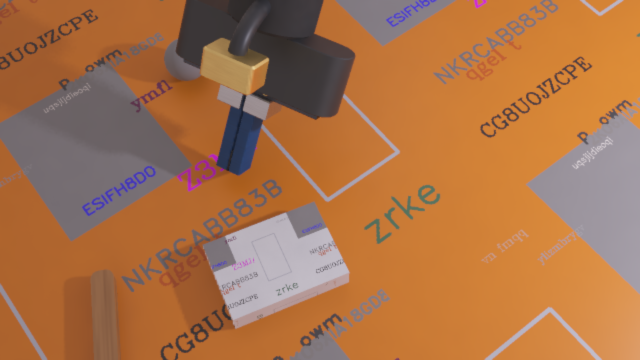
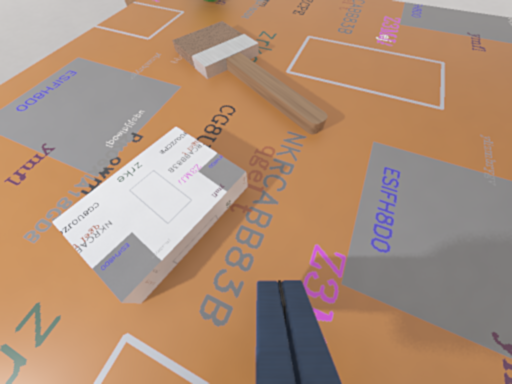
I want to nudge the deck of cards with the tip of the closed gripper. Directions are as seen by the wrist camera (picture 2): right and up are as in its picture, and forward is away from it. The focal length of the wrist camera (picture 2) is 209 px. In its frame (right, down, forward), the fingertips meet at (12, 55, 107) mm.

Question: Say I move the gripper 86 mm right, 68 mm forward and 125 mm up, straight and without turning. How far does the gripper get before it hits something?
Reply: All the way

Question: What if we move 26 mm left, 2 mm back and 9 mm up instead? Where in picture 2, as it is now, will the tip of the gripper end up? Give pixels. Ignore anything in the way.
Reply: (227, 284)
